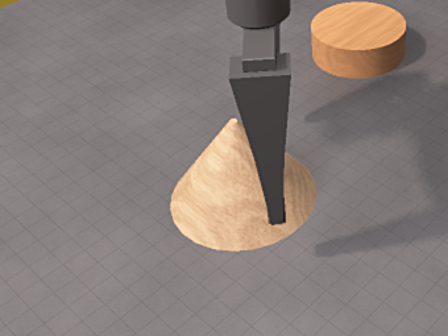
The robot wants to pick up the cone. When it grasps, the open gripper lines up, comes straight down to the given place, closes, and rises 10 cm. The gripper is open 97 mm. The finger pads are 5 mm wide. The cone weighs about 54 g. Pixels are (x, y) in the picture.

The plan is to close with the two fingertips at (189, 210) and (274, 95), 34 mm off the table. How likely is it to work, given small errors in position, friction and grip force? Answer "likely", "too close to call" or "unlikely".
too close to call
